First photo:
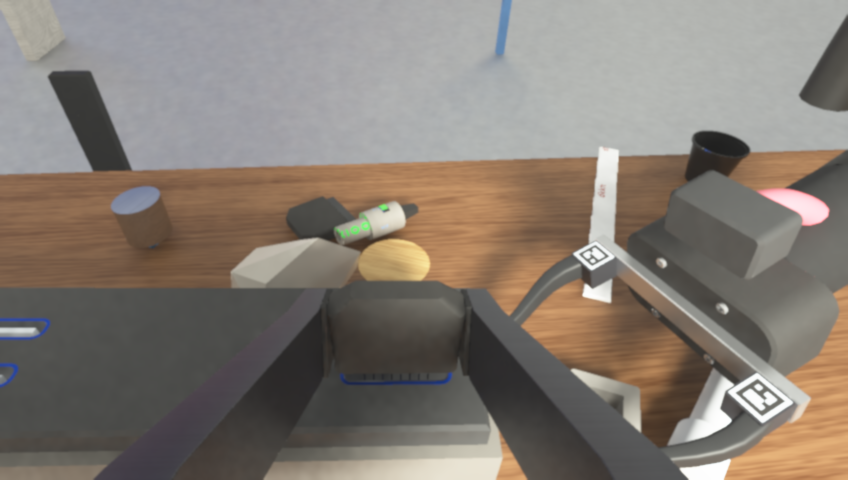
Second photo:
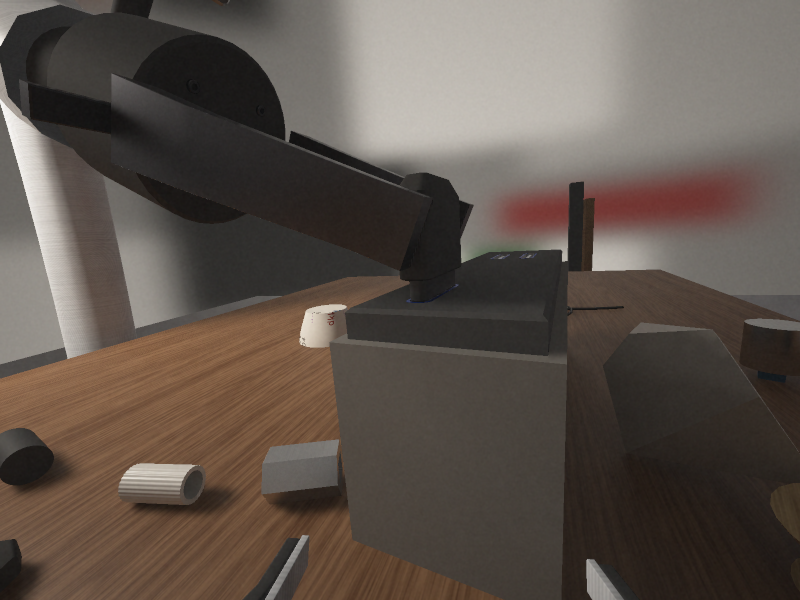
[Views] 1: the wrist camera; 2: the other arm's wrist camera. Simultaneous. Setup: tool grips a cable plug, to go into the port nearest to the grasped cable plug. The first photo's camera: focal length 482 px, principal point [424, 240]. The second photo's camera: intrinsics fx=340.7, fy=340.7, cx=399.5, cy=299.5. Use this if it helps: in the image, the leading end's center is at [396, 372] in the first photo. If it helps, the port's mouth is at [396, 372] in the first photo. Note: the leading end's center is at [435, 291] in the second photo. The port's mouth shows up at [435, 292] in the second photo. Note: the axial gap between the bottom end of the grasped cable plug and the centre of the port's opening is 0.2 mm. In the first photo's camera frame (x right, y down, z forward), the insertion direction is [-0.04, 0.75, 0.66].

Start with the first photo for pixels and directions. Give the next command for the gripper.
It's lined up and straight, so slide it straight in.
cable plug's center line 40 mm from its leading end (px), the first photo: [396, 291]
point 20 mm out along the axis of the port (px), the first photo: [396, 335]
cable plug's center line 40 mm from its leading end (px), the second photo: [429, 179]
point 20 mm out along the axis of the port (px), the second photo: [432, 237]
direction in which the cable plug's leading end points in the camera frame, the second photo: [0.07, 0.98, 0.19]
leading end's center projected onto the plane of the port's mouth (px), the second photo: [435, 292]
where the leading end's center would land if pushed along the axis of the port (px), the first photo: [396, 372]
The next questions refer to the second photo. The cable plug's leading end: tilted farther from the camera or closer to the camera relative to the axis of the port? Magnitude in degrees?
0°
